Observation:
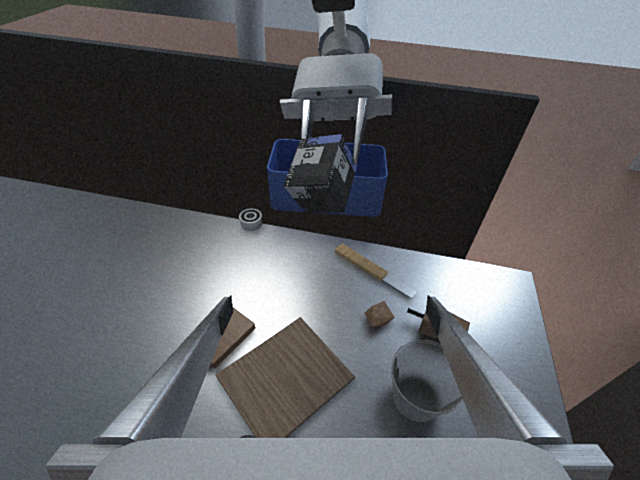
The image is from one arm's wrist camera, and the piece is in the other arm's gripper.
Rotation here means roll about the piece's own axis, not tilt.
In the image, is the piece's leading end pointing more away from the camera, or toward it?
Toward

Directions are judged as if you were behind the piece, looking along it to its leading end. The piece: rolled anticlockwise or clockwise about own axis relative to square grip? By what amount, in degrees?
Clockwise, 15°

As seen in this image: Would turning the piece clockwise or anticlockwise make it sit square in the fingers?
Clockwise
